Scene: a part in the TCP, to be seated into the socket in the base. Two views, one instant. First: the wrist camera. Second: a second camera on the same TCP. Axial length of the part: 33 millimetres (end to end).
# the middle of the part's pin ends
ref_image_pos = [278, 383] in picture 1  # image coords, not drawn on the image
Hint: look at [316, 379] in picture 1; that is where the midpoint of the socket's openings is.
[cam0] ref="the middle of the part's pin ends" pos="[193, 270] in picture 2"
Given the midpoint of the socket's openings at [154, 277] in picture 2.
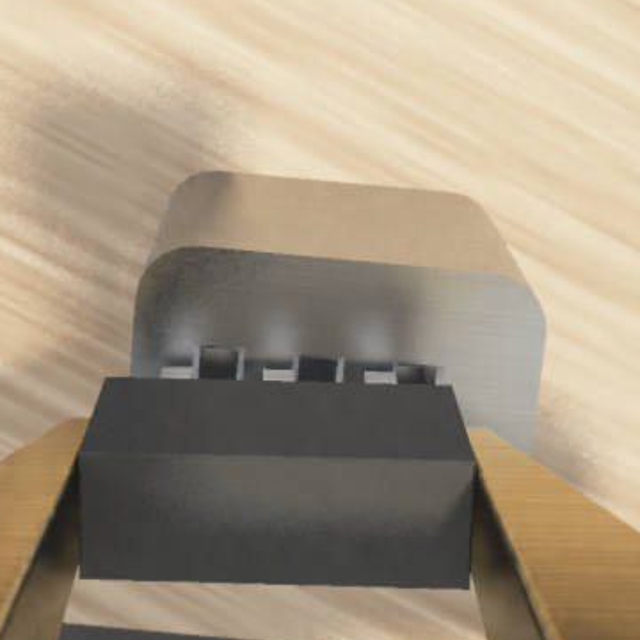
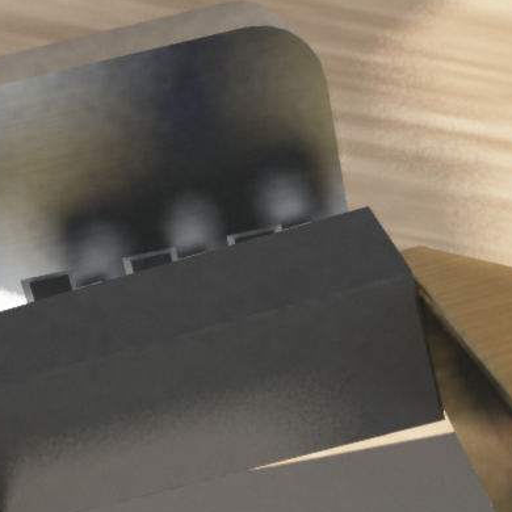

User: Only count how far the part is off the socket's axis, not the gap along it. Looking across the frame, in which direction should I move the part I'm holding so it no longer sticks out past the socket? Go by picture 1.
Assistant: To the right.

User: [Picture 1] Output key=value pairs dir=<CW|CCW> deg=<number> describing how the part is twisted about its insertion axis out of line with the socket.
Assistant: dir=CCW deg=4

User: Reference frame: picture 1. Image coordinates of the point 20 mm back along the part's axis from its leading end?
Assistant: [276, 460]

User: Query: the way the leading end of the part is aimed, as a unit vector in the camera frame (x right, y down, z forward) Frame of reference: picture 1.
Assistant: [0.02, -0.17, 0.99]

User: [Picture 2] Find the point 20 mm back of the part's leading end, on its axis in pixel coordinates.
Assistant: [195, 344]

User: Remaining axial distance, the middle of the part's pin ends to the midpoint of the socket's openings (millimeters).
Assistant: 1.6 mm

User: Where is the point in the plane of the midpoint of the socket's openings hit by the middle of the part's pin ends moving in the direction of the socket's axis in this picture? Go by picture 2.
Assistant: [193, 266]

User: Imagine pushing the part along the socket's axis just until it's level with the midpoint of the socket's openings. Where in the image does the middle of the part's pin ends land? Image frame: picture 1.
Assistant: [278, 378]

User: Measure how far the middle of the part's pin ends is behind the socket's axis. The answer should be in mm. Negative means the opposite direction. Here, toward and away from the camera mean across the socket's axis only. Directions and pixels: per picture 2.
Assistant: -1.5
